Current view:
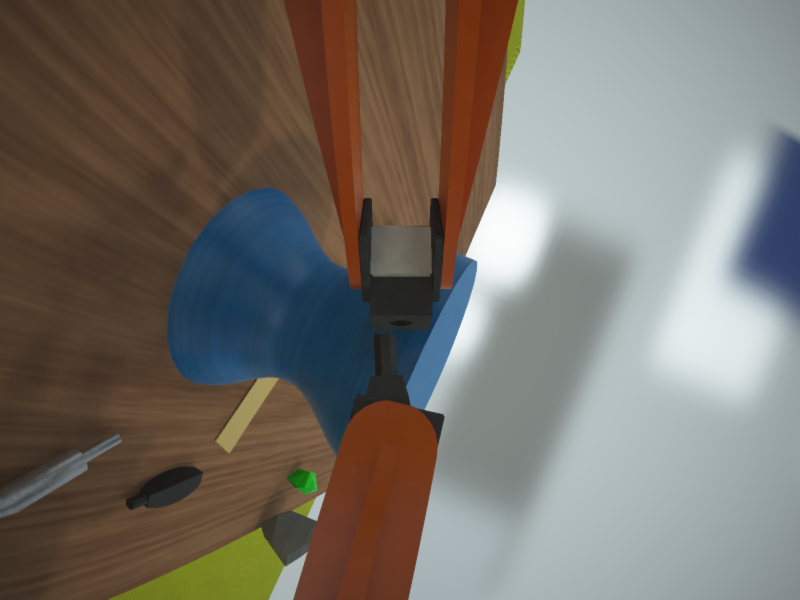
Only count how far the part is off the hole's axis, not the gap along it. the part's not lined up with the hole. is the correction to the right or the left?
to the right

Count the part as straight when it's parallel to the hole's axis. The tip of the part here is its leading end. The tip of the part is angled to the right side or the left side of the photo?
It is angled to the left side.

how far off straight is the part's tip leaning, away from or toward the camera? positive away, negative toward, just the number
-6°

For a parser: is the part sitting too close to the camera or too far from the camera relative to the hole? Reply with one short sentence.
It is too close to the camera.

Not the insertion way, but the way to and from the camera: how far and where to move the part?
15.6 mm farther from the camera

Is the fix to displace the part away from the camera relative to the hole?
Yes
